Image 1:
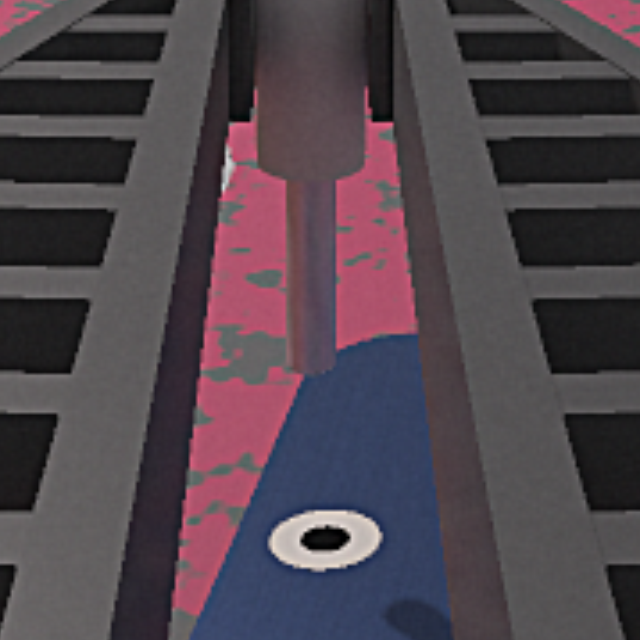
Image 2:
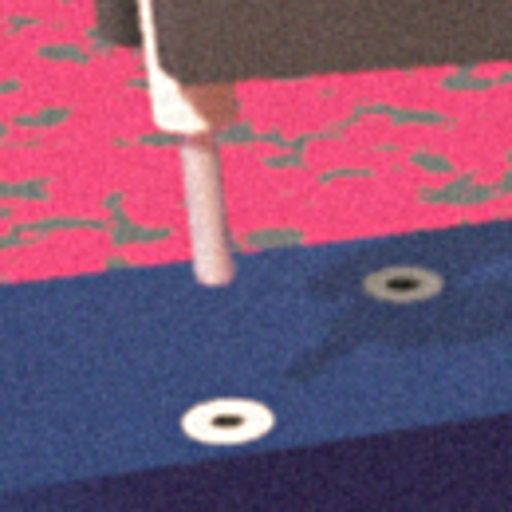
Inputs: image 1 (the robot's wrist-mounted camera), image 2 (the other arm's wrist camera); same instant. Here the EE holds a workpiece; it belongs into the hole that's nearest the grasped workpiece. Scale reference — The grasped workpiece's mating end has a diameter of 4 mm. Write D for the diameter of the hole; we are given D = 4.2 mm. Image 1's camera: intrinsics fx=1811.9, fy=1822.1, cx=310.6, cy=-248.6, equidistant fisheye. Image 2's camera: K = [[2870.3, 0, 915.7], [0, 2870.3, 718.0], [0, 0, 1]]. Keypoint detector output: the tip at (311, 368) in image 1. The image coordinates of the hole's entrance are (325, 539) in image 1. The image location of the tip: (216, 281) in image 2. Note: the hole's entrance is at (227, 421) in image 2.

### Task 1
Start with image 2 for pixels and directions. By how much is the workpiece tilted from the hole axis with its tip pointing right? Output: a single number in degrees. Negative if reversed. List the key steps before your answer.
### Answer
Tip at (216, 281)
10 mm back along its center line: (206, 191)
If it were straight, that would be at (209, 194)
The difference has a component of 2.7 px left
At about 9.78 px/mm, that's 2.7 / 9.78 = 0.3 mm
Its upper end leans asin(0.3 / 10) = 2° that way, so its tip points right
Answer: 2
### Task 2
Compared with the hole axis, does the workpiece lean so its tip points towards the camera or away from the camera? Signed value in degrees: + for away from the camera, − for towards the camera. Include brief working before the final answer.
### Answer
Tip at (216, 281)
10 mm back along its center line: (206, 191)
If it were straight, that would be at (209, 194)
The difference has a component of 2.5 px away from the camera
At about 3.78 px/mm, that's 2.5 / 3.78 = 0.7 mm
Its upper end leans asin(0.7 / 10) = 4° that way, so its tip points towards the camera
Answer: -4
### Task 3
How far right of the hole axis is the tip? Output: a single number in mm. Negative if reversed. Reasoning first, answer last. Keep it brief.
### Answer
Tip at (216, 281), hole at (227, 421)
Gap along the axis ≈ 16.7 mm
Pushed straight in, it lands at (228, 421)
Its miss has a component of 0.6 px right
Scale that way ≈ 9.33 px/mm
Offset = 0.6 / 9.33 = 0.1 mm
Answer: 0.1
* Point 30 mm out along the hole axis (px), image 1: (298, 218)
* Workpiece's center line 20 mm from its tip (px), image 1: (311, 138)
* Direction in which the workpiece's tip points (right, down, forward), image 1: [0.00, 0.99, 0.14]
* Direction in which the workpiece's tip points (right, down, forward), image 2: [-0.01, 0.87, 0.50]
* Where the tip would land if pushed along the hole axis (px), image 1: (325, 539)
